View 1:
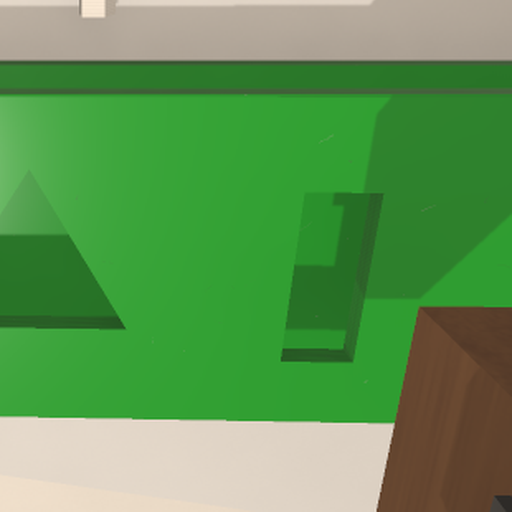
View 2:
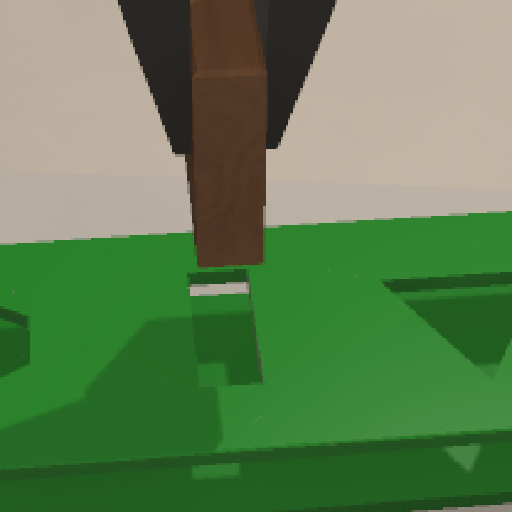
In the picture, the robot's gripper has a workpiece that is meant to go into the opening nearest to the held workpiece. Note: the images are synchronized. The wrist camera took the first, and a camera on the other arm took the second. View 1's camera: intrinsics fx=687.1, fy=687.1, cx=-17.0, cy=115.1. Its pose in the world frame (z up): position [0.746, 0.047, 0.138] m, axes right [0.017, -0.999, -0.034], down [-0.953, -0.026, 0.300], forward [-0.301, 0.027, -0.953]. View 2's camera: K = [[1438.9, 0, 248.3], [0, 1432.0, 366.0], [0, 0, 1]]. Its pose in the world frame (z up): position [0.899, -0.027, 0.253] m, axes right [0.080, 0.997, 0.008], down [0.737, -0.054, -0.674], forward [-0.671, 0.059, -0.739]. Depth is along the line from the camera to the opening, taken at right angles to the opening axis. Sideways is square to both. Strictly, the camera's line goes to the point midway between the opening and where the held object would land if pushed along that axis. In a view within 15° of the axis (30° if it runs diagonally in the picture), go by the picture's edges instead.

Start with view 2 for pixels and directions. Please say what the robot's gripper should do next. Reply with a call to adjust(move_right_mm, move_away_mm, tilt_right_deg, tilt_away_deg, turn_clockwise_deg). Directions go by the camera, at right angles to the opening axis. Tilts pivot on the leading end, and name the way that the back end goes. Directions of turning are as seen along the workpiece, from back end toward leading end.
adjust(0.1, -0.2, 0, 0, 0)
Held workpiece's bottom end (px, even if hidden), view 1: [440, 412]
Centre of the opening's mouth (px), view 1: [329, 281]
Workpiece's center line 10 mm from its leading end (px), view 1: [489, 470]
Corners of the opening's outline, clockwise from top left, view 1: [304, 192], [383, 193], [353, 362], [280, 361]
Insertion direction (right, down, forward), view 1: [0.03, -0.30, 0.95]
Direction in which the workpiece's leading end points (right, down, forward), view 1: [0.03, -0.30, 0.95]
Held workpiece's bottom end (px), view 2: [222, 210]
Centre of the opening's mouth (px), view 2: [224, 326]
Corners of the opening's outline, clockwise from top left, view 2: [187, 273], [246, 269], [264, 382], [199, 387]
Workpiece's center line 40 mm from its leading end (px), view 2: [220, 45]
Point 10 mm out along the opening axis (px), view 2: [224, 293]
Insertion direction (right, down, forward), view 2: [-0.01, 0.67, 0.74]
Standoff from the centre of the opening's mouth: 33.4 mm
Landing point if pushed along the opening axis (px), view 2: [223, 325]
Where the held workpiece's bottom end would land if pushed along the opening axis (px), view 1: [330, 281]
